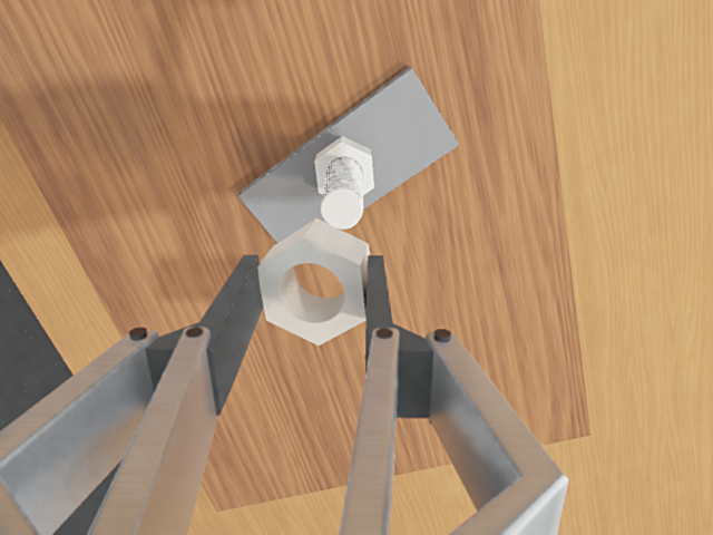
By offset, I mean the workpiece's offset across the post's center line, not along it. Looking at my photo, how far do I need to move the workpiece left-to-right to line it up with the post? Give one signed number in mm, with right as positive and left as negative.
+5.4 mm
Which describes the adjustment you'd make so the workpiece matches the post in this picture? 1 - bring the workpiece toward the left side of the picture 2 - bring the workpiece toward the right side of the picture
2
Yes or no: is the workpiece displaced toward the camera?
Yes
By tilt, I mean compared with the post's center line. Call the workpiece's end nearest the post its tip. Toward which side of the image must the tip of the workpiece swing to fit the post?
Left
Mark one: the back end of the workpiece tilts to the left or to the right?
left
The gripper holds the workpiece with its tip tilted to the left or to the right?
The tip is tilted to the right.
